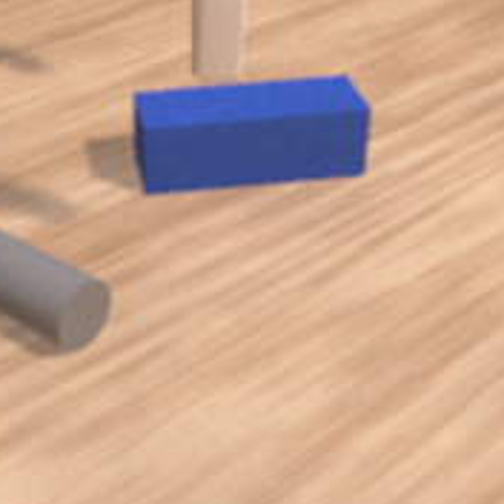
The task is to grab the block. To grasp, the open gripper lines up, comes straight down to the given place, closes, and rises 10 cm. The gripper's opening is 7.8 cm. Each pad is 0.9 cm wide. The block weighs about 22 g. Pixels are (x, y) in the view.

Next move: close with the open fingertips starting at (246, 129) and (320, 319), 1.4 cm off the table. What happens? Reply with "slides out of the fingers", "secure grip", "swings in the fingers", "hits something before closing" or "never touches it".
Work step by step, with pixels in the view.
Way in: a finger hits the block at (262, 110).
Answer: hits something before closing
